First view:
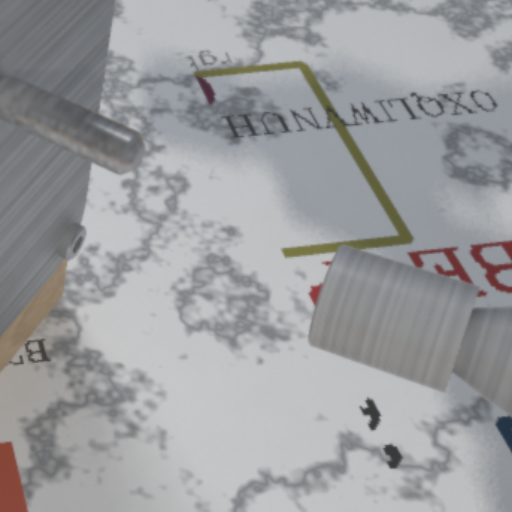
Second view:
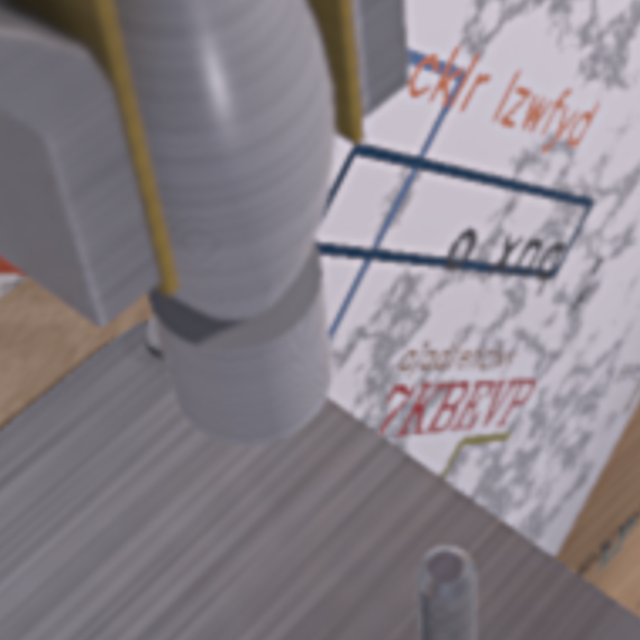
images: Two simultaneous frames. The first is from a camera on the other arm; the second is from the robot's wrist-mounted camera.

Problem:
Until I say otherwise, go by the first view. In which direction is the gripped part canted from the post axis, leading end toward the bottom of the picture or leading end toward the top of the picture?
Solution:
Down
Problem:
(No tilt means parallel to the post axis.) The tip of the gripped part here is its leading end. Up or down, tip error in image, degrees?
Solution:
Down 8°
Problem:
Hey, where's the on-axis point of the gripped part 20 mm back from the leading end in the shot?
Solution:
[501, 352]
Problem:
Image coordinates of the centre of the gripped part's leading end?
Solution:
[325, 294]
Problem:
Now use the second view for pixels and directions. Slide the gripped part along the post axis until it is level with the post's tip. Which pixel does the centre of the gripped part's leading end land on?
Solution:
[280, 527]
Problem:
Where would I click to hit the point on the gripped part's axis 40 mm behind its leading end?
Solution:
[197, 69]
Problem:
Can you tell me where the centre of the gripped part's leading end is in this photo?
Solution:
[253, 375]
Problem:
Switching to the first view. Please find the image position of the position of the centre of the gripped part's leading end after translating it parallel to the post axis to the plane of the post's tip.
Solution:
[147, 210]
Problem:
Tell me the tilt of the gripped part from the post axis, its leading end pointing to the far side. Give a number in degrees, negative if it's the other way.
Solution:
1
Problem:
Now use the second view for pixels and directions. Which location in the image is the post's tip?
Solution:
[445, 566]
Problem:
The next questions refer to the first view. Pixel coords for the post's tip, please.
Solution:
[138, 157]
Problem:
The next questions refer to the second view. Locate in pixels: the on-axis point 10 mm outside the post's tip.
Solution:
[443, 510]
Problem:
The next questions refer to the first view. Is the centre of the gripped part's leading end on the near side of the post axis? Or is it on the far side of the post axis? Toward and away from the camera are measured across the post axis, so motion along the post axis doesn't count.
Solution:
Far side
